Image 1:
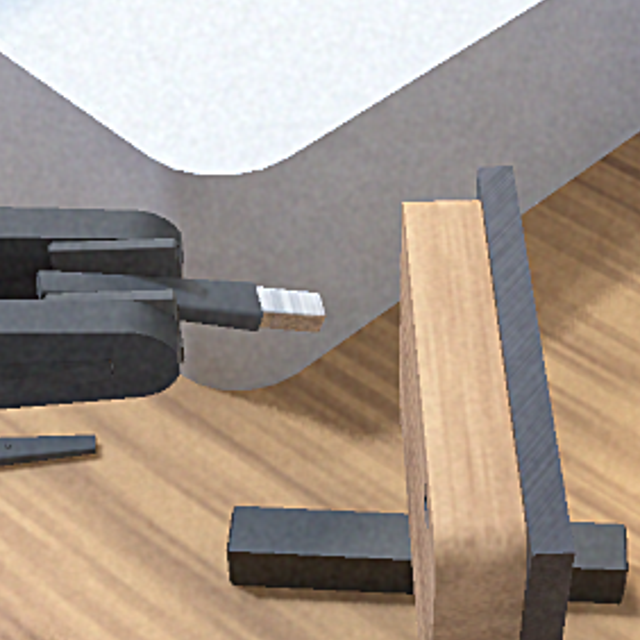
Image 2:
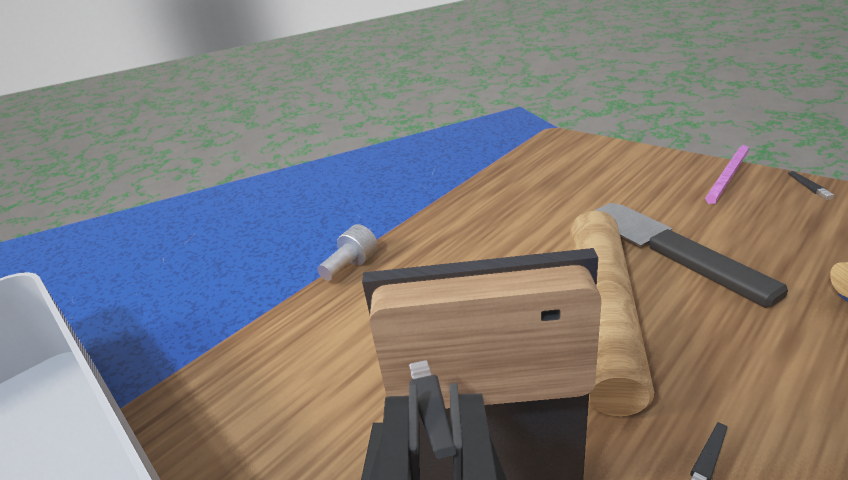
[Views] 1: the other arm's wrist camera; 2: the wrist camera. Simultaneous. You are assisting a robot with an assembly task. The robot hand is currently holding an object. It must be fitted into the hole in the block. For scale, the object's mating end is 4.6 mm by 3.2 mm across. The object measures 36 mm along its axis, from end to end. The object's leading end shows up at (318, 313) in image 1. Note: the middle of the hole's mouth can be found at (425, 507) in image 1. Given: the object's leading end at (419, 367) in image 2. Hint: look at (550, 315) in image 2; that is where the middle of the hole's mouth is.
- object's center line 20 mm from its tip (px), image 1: (169, 298)
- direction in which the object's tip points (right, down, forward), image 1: [0.91, 0.07, 0.42]
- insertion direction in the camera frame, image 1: [1.00, -0.04, 0.06]
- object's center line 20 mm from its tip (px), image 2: (431, 407)
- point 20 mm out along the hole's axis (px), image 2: (569, 373)
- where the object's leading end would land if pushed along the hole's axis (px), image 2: (418, 335)
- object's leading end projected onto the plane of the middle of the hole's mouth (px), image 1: (406, 310)

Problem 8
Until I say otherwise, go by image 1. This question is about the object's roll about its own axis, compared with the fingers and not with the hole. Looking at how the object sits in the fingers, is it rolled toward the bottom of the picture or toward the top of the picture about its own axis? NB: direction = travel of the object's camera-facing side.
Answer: up

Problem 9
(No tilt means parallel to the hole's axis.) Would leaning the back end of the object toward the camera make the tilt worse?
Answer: Yes

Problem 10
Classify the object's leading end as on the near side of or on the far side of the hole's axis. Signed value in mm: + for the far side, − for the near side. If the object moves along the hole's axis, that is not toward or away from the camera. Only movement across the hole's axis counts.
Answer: 25.2

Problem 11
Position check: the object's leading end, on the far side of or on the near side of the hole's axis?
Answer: far side

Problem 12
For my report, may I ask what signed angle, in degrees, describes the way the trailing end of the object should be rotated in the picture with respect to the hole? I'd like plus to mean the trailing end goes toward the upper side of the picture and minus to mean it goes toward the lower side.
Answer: -6°

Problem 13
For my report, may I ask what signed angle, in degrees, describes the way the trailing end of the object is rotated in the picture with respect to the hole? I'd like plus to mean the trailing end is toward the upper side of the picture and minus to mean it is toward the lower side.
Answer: +6°

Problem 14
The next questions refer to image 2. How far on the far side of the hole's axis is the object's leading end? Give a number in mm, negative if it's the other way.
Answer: 0.5
